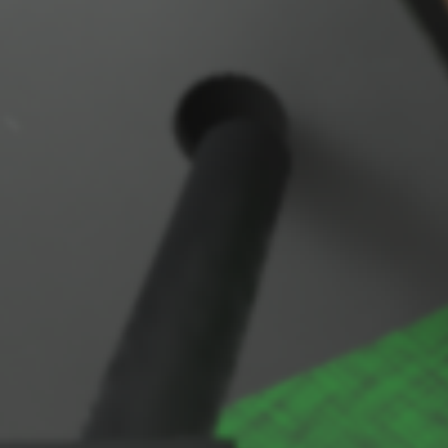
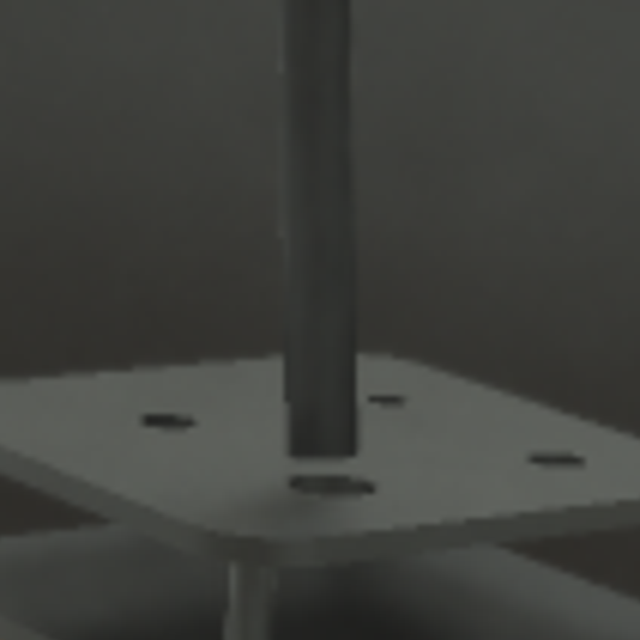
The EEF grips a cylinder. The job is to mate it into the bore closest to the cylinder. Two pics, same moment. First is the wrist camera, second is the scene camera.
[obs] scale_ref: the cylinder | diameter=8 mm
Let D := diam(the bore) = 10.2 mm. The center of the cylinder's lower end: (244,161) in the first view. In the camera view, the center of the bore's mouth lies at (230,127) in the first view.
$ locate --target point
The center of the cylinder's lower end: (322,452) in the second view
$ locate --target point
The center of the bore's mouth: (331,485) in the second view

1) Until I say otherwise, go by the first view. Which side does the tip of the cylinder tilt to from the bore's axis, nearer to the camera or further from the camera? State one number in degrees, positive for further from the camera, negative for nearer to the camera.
-4

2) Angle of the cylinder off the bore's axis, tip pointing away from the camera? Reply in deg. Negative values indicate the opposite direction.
-4

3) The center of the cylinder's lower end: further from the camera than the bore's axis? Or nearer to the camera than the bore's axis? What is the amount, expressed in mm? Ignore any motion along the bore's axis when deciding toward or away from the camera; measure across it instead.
1 mm further
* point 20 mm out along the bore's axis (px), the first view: (188,225)
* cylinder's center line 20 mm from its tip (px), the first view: (201,287)
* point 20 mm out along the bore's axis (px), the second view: (343,308)
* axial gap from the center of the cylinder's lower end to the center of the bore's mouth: 4 mm
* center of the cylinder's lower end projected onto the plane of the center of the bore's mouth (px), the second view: (319,488)
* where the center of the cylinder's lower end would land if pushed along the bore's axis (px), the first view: (250,143)

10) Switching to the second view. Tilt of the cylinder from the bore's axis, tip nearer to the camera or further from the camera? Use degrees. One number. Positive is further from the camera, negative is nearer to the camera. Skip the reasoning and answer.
0
